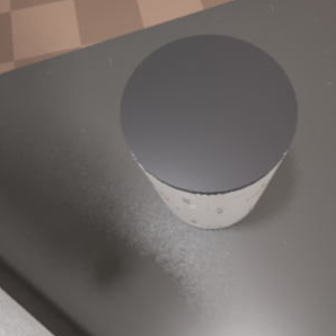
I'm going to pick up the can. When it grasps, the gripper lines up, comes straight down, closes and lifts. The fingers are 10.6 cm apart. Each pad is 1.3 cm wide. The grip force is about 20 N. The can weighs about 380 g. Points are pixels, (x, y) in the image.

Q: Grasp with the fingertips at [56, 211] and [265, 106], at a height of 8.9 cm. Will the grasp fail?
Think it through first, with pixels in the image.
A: Way in: a finger hits the can at [282, 95].
Answer: Yes.
